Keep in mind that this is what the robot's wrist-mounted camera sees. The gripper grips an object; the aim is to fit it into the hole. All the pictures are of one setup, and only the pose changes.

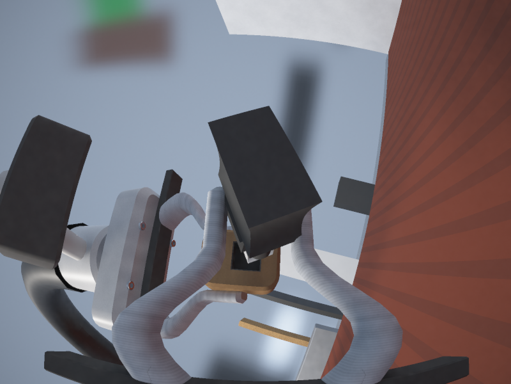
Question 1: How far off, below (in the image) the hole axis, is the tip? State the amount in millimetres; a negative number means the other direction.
-1.4
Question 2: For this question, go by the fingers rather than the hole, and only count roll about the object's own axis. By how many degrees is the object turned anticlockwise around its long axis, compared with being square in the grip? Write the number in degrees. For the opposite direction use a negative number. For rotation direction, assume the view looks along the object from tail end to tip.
+21.7
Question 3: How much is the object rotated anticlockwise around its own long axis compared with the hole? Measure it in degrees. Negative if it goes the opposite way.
+24.6
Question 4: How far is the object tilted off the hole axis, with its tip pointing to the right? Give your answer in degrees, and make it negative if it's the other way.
-0.9

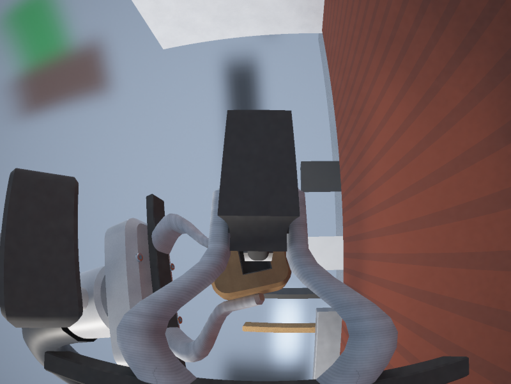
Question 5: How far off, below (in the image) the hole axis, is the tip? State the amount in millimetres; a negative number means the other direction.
-1.2
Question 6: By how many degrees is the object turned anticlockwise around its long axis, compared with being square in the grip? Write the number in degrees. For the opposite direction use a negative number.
0.0
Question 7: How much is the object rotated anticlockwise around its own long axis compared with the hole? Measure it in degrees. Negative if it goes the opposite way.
-13.3
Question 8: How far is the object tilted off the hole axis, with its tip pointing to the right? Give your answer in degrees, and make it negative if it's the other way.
0.0

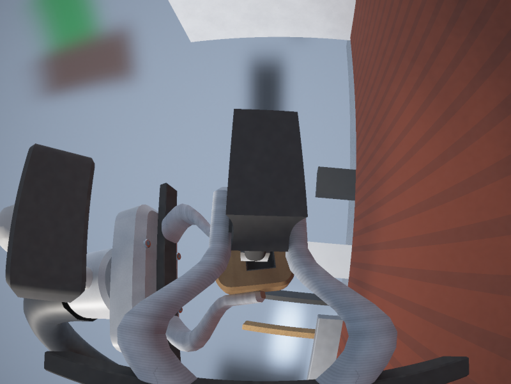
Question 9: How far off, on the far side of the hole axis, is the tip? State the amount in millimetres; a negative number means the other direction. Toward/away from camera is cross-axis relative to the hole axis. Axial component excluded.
-0.3
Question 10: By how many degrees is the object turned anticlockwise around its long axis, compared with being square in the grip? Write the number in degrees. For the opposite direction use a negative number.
0.0
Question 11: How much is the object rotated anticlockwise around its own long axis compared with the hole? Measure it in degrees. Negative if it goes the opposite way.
-6.8
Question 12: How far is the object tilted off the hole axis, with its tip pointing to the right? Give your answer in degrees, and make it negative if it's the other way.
-2.9

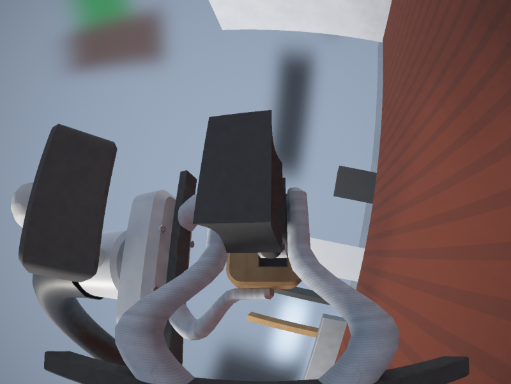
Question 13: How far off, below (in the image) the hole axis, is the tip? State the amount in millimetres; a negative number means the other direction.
-0.3
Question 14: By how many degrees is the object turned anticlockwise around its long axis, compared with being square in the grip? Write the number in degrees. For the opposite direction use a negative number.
-1.4
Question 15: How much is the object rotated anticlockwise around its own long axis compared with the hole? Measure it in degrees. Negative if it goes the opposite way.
-1.5
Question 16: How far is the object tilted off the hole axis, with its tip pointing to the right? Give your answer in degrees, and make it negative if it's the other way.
+9.4
